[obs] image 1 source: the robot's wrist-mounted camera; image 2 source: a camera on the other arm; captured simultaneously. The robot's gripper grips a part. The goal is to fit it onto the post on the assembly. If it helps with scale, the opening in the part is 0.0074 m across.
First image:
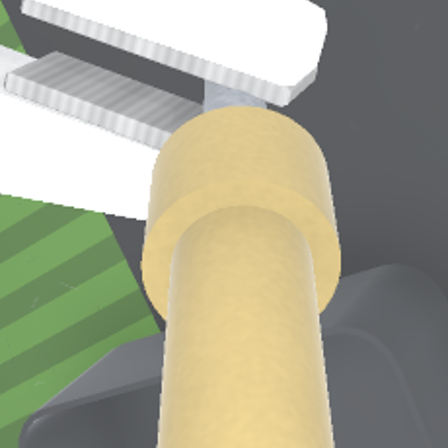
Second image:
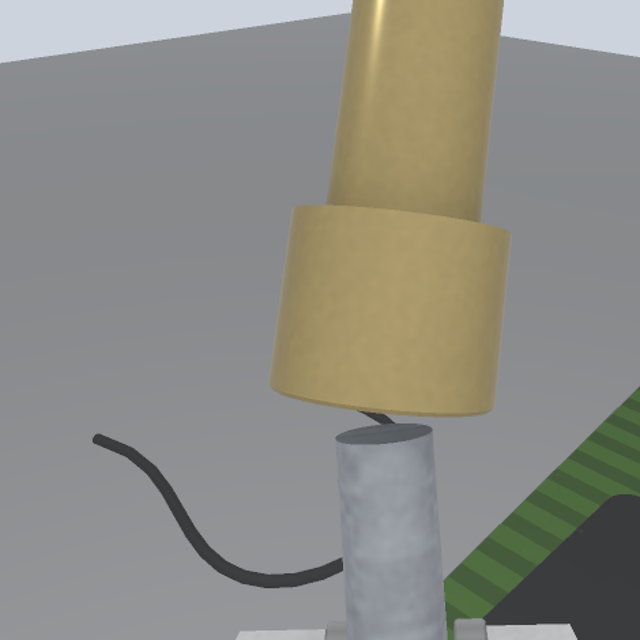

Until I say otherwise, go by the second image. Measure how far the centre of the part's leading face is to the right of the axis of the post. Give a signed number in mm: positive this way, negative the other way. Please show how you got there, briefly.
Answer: Leading end at (382, 397), post at (384, 433)
Gap along the axis ≈ 2.5 mm
Pushed straight on, it lands at (384, 433)
Its miss has a component of 0.3 px to the right
Scale that way ≈ 14.35 px/mm
Offset = 0.3 / 14.35 = 0.0 mm
Answer: 0.0

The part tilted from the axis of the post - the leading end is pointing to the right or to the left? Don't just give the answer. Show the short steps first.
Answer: Leading end at (382, 397)
20 mm back along its center line: (414, 120)
If it were straight, that would be at (363, 117)
The difference has a component of 51.0 px to the right
At about 13.7 px/mm, that's 51.0 / 13.7 = 3.7 mm
Its rear end leans asin(3.7 / 20) = 11° that way, so its leading end points to the left
Answer: left

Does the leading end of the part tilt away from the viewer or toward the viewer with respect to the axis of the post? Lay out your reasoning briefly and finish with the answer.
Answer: If it were straight, the part would be seen about 81° from end-on
It's seen about 83° from end-on
Its rear end leans 83 - 81 = 2° away from the viewer, so its leading end points toward the viewer
Answer: toward

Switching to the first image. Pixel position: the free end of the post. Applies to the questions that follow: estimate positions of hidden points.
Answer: (239, 173)

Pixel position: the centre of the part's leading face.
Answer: (240, 183)

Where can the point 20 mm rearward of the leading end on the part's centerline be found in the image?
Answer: (243, 327)

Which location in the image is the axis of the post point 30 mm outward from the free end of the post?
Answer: (248, 331)

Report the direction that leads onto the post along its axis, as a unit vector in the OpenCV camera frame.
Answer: [-0.08, -0.17, 0.98]

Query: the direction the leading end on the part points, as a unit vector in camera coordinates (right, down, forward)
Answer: [-0.07, -0.35, 0.93]

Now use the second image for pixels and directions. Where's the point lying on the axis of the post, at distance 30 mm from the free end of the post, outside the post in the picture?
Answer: (356, 16)

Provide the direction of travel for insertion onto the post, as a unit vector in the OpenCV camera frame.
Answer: [0.07, 0.99, -0.09]

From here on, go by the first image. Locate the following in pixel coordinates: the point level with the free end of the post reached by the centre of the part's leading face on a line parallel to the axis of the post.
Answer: (239, 173)
